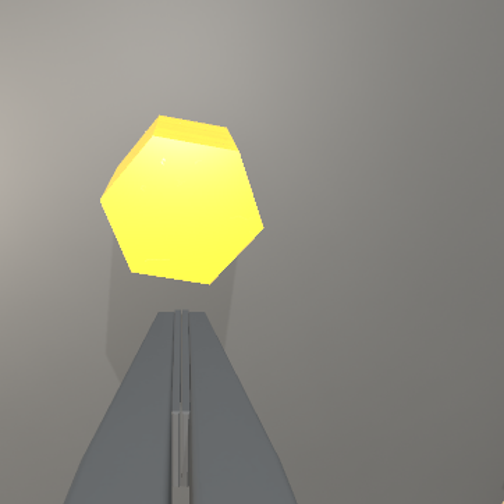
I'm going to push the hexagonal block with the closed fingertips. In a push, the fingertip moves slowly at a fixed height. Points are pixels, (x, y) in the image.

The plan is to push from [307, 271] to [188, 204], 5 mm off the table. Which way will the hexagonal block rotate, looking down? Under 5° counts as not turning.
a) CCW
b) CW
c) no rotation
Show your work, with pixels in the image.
In the image, it goes mostly left.
The center of mass is at [182, 194]. Projected to the push's height, it's at [182, 182].
The push's line passes below the center of mass.
Pushing left, below the center of mass, turns it clockwise.
Answer: b
